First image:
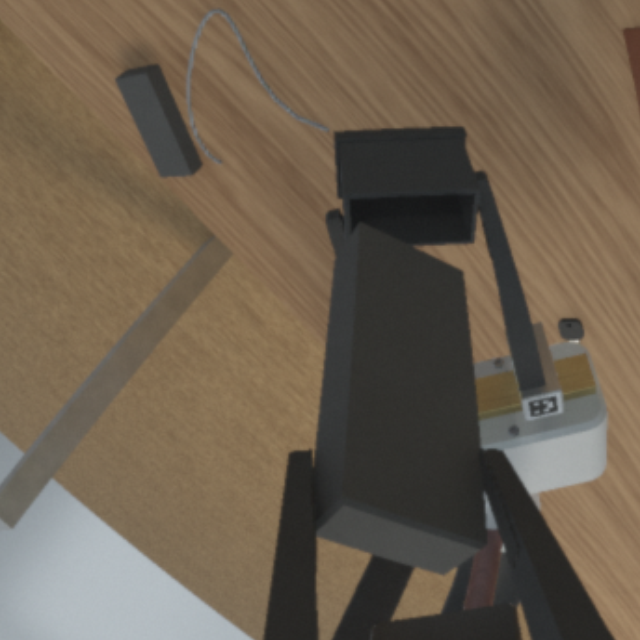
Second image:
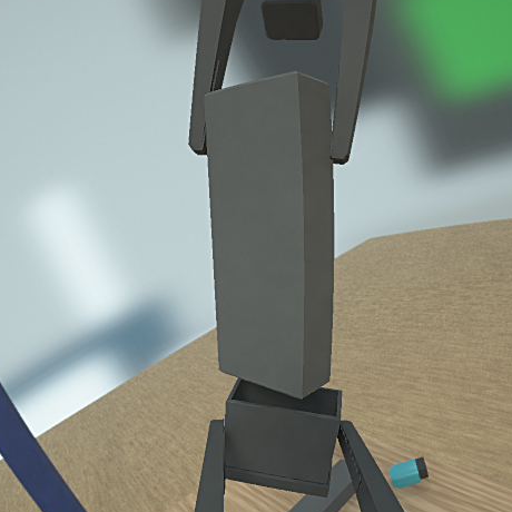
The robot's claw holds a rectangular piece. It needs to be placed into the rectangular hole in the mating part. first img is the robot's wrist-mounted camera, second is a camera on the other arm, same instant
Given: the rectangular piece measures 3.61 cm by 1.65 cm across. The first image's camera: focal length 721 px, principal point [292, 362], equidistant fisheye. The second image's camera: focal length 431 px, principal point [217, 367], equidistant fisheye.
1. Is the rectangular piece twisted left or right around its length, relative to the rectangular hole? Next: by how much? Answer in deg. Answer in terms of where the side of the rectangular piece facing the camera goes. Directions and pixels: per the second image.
Left, 29°
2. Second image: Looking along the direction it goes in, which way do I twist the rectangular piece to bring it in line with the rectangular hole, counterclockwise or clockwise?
Twist it 29° counterclockwise.
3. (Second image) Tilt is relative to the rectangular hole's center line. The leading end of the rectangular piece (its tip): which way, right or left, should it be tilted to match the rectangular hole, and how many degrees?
Left, 5°
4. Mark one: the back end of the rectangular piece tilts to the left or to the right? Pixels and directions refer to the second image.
left
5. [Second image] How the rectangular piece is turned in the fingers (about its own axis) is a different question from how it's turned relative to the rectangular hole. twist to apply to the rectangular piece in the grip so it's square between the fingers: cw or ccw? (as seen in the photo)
ccw
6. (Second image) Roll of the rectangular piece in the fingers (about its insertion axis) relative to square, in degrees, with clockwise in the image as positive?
24°
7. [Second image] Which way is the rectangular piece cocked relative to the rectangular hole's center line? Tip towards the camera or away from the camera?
Towards
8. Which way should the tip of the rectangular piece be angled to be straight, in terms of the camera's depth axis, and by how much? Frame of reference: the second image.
Away from the camera, 4°
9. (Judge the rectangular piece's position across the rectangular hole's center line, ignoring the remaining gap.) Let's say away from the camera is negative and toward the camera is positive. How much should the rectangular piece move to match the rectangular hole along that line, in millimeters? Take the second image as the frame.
-7.7 mm
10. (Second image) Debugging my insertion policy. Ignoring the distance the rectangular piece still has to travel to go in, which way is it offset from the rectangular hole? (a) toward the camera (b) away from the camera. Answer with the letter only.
a
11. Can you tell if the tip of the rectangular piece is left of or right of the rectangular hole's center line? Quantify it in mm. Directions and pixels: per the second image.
Left, 5.7 mm
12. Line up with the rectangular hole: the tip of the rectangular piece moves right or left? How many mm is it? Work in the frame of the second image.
Right, 5.7 mm
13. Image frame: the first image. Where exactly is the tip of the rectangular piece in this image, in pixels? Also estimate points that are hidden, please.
[399, 263]
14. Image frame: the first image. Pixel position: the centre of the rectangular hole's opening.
[412, 220]
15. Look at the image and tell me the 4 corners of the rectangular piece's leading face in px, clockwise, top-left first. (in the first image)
[361, 223], [458, 269], [433, 299], [339, 257]
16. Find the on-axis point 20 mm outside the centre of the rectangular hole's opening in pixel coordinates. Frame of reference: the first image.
[420, 262]
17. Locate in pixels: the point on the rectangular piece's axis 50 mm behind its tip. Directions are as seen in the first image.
[399, 383]
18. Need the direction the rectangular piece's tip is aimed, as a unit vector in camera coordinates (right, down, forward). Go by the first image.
[0.10, -0.71, 0.69]
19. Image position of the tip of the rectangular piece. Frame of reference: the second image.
[272, 378]
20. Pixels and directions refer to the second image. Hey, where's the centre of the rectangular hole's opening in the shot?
[286, 395]
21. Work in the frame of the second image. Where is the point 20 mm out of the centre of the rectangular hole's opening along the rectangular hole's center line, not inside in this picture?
[292, 346]
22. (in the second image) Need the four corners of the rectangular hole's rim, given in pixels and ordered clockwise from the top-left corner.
[242, 376], [338, 391], [336, 416], [231, 399]
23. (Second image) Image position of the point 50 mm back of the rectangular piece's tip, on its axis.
[270, 231]
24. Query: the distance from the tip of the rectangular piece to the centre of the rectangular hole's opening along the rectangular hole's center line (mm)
10.5 mm
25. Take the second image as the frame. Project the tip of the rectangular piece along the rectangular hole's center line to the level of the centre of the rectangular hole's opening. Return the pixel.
[270, 404]
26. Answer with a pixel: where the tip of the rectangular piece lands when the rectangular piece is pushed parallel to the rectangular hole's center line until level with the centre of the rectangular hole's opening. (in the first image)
[395, 241]
